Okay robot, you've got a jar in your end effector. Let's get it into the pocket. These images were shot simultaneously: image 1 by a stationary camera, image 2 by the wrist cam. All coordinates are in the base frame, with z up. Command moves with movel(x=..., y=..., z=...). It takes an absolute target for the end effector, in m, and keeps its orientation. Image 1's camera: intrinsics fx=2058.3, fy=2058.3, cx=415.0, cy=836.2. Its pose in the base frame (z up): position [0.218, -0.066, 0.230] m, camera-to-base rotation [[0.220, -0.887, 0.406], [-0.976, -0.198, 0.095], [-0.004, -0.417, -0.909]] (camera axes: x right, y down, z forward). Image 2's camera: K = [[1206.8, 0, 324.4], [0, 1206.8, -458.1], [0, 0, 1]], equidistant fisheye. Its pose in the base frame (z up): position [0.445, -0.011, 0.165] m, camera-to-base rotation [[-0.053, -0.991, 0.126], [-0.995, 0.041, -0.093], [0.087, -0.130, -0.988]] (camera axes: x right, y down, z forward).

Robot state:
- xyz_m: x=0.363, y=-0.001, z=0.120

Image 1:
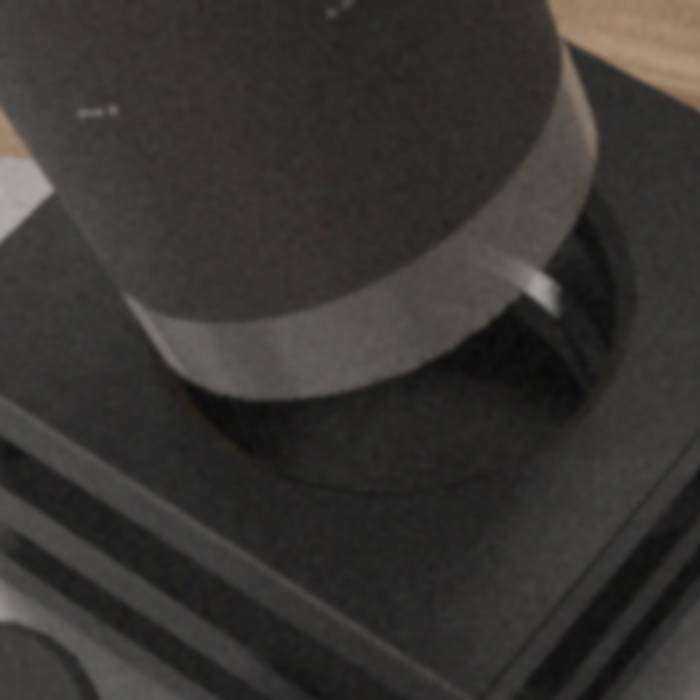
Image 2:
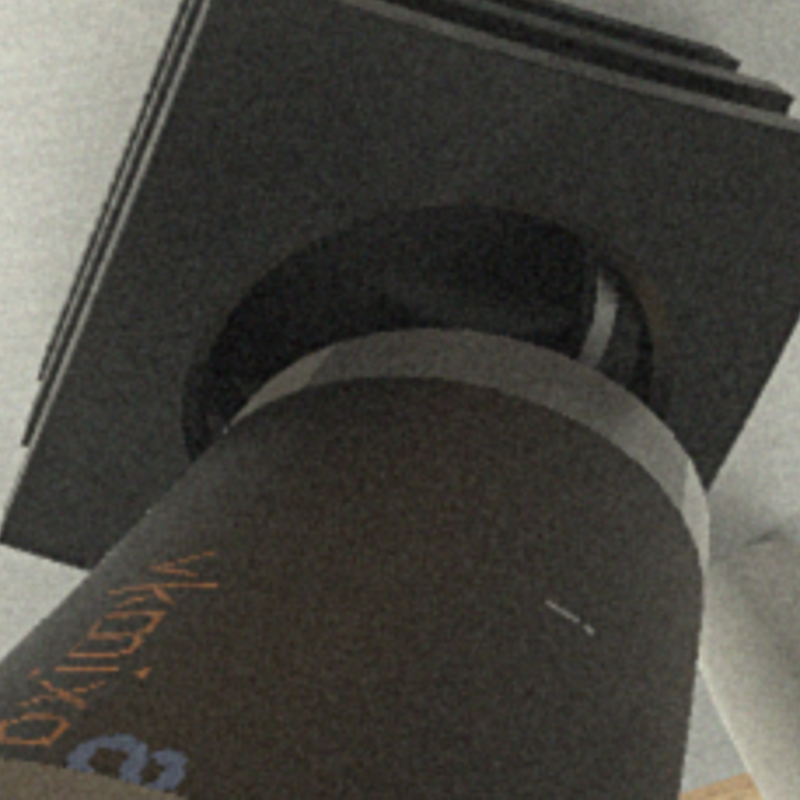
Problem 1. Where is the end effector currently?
x=0.363, y=-0.001, z=0.120

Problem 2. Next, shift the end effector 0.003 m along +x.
movel(x=0.366, y=-0.001, z=0.120)

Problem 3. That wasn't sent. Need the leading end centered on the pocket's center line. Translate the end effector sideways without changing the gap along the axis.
movel(x=0.368, y=-0.001, z=0.120)
